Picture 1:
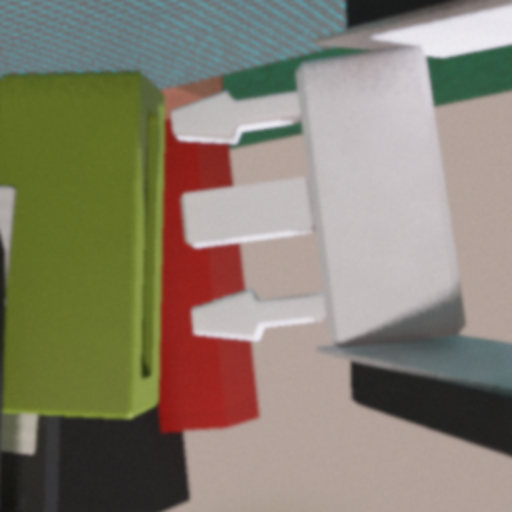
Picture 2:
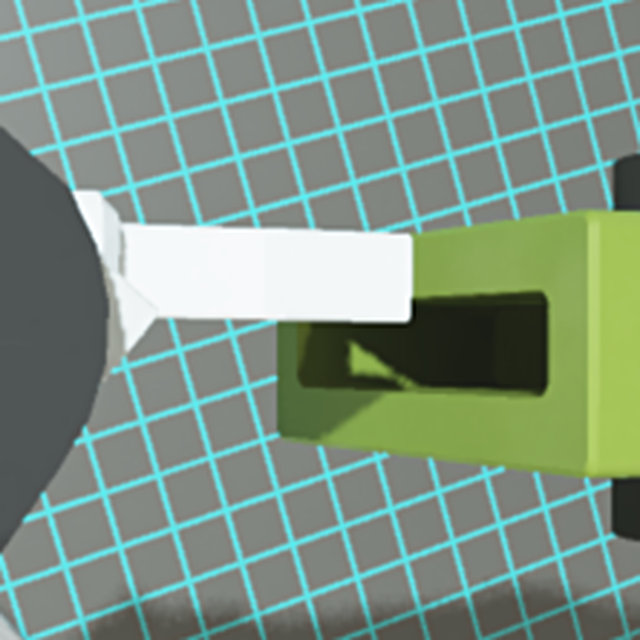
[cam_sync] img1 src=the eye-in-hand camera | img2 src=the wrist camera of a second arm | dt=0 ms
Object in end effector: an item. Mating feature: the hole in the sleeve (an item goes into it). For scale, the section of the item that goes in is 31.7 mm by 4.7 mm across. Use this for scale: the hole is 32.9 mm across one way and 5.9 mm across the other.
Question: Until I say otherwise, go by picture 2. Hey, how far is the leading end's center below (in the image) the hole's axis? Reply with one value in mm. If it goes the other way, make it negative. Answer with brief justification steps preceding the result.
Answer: Leading end at [331, 277], hole at [405, 345]
Gap along the axis ≈ 3.7 mm
Pushed straight in, it lands at [383, 279]
Its miss has a component of 65.0 px up in the image
Scale that way ≈ 15.91 px/mm
Offset = 65.0 / 15.91 = 4.1 mm
Answer: -4.1
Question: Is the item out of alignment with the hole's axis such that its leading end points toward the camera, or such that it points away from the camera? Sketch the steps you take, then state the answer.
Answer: If it were straight, the item would be seen about 65° from end-on
It's seen about 72° from end-on
Its back end leans 72 - 65 = 7° away from the camera, so its leading end points toward the camera
Answer: Toward
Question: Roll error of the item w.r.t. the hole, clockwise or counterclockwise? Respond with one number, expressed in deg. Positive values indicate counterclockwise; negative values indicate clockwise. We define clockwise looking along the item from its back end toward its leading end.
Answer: -3
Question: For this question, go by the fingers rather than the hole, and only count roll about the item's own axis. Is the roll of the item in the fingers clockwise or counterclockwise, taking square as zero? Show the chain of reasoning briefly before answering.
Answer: Across its leading end, its midline runs from [330, 315] to [332, 240]
Square in the fingers, that would run from [332, 315] to [330, 240]
So it's rolled about 8° clockwise
Answer: Clockwise
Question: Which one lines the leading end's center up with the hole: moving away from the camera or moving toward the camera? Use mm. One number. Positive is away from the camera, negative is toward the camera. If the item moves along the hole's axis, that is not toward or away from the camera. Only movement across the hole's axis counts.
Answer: -3.2
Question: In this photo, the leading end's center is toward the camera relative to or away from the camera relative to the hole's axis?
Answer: Away
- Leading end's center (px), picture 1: [186, 221]
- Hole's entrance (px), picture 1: [149, 243]
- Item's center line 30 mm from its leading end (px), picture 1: [423, 189]
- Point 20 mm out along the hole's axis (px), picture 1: [311, 244]
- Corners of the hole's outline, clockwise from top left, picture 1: [147, 107], [158, 116], [152, 375], [140, 380]
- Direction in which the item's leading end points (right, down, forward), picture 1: [-0.98, 0.13, 0.15]
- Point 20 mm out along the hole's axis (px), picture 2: [92, 341]
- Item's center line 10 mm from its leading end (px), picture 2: [174, 273]
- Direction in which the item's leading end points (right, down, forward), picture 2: [0.94, 0.01, 0.34]
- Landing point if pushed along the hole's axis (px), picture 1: [158, 221]
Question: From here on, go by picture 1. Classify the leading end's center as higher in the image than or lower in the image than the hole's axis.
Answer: Higher
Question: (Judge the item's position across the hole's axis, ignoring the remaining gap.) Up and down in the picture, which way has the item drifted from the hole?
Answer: Up
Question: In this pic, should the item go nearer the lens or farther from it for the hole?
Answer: Nearer
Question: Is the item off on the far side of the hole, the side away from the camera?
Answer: Yes
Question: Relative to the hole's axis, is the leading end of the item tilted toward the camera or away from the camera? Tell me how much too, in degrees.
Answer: Toward, 1°
